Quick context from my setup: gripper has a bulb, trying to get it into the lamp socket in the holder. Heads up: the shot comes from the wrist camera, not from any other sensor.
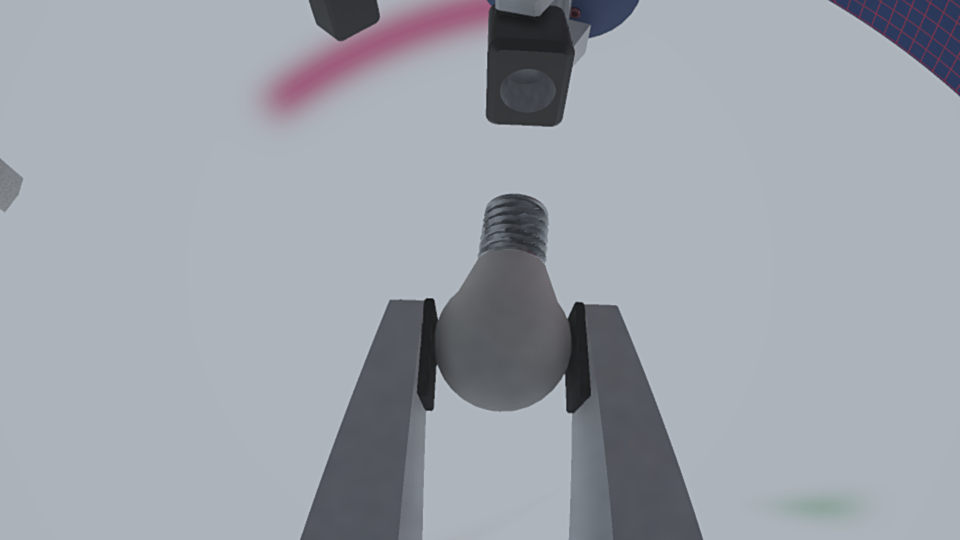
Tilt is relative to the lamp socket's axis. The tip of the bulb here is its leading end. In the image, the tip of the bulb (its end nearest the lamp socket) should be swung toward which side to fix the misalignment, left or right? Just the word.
left
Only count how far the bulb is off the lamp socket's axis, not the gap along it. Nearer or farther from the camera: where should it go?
nearer
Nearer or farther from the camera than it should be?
farther
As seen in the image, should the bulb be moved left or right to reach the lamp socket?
Right
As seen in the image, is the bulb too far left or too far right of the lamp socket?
Too far left
